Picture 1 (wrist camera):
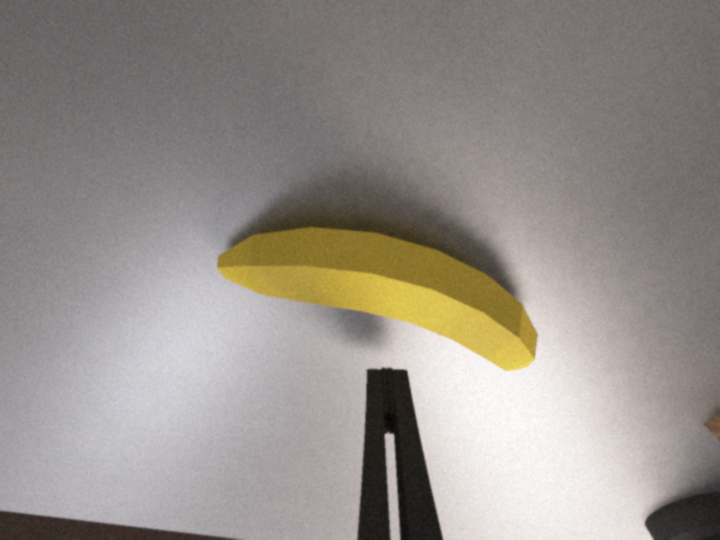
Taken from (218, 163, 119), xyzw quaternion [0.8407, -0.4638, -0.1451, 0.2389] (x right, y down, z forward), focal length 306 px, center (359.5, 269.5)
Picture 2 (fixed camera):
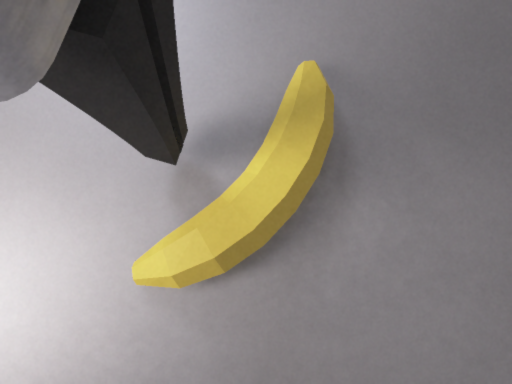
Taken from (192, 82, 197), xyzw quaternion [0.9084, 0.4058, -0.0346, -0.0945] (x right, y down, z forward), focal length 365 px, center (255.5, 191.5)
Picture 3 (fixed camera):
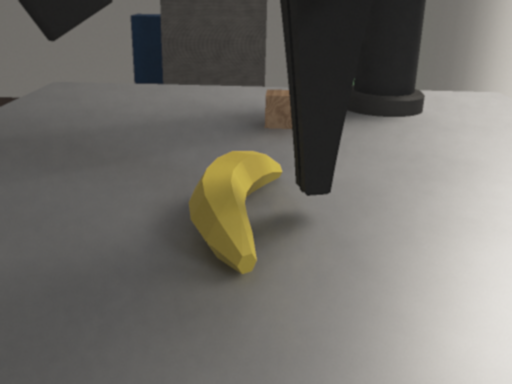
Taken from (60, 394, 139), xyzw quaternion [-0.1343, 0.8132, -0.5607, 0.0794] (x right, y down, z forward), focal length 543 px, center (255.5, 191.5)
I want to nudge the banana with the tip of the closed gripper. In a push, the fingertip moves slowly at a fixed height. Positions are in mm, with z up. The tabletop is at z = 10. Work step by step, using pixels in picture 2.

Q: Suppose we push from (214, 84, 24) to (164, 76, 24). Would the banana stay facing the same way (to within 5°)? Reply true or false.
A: Center of mass: (259, 184)
Path: (288, 299) to (202, 231)
Looking along the push, its line passes 35 mm left of the center of mass.
Pushing on the left turns it clockwise.
Answer: false
